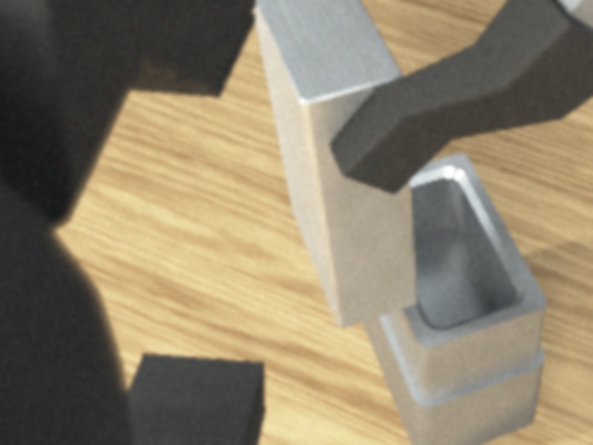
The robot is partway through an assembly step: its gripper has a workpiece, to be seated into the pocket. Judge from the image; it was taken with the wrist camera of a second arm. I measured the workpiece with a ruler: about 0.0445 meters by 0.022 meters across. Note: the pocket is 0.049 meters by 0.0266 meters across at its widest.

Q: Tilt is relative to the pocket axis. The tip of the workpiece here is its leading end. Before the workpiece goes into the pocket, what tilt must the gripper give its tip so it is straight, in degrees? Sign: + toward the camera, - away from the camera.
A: -4.0°
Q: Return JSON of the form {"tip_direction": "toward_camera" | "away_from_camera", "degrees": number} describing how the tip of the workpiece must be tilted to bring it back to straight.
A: {"tip_direction": "away_from_camera", "degrees": 4.0}
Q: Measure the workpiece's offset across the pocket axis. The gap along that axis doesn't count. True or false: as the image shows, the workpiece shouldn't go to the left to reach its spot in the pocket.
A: True
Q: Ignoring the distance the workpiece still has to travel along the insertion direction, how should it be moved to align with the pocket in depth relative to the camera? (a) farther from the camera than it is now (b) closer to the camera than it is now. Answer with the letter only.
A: a
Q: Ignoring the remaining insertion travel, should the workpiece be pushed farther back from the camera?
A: Yes.
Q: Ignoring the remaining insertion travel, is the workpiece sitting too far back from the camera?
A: No.
